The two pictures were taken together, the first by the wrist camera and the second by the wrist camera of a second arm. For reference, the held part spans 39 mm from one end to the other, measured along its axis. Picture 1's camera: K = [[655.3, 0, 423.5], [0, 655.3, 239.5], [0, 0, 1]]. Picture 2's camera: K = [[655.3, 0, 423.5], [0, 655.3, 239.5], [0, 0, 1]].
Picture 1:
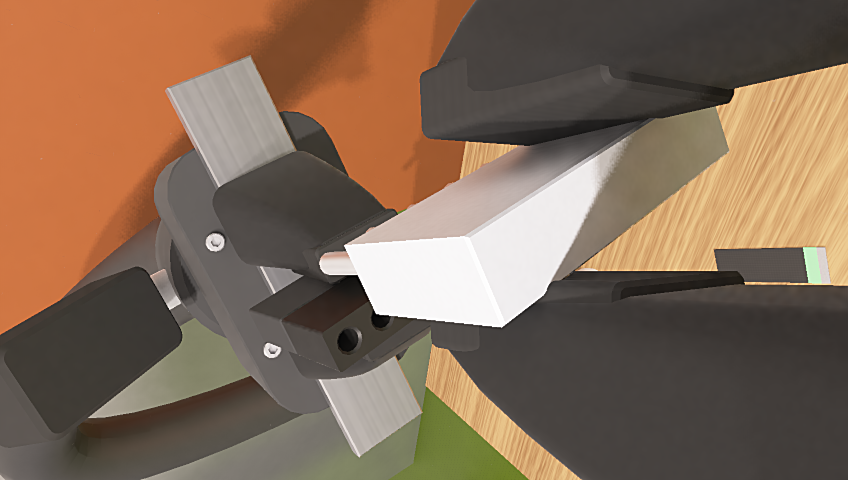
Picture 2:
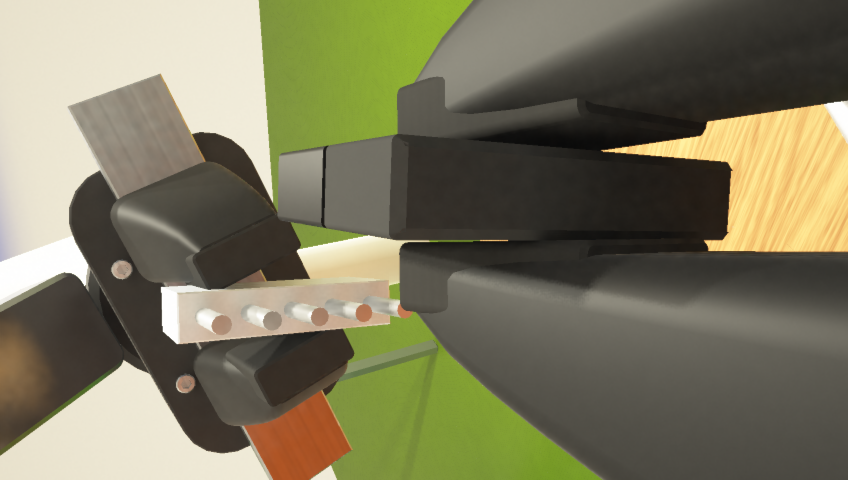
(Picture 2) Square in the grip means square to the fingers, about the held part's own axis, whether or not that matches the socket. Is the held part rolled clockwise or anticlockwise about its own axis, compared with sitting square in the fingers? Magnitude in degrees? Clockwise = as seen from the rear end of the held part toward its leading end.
Anticlockwise, 25°

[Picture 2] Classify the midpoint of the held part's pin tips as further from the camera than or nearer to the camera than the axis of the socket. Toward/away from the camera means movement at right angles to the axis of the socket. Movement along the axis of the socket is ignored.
Nearer

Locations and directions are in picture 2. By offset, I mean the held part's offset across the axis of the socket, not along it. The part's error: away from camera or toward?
Toward the camera.

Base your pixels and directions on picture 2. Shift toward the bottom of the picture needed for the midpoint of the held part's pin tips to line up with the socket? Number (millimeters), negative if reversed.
-22.3

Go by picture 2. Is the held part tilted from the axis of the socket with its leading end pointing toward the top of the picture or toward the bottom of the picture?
Up

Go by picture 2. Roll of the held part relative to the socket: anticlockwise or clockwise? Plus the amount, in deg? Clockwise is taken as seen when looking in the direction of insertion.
Clockwise, 2°

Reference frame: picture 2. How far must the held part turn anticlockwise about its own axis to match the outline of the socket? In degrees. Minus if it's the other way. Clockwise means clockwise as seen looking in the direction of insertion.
2
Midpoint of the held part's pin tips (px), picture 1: [414, 214]
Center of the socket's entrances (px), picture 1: [413, 295]
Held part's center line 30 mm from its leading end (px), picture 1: [558, 195]
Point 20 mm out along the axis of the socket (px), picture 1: [482, 307]
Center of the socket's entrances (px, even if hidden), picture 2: [420, 192]
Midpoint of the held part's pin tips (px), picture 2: [319, 316]
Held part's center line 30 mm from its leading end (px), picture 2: [272, 304]
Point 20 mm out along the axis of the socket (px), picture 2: [366, 191]
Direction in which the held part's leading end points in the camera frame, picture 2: [0.47, -0.02, -0.88]
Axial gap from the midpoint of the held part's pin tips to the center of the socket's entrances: 22.0 mm
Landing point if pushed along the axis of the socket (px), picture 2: [371, 344]
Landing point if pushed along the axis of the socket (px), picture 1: [342, 213]
